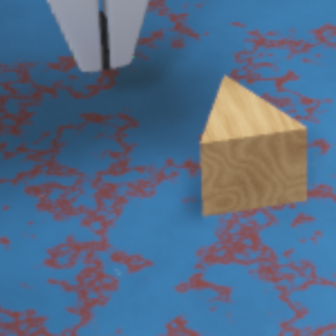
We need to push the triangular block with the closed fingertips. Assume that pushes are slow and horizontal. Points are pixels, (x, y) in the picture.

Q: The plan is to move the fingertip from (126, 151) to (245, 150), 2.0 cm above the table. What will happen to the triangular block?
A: It slides, and turns counterclockwise by about 50° (seen from above).

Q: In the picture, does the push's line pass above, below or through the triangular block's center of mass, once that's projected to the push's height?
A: Below it

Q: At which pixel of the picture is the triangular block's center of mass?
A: (244, 151)

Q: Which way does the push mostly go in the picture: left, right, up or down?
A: right
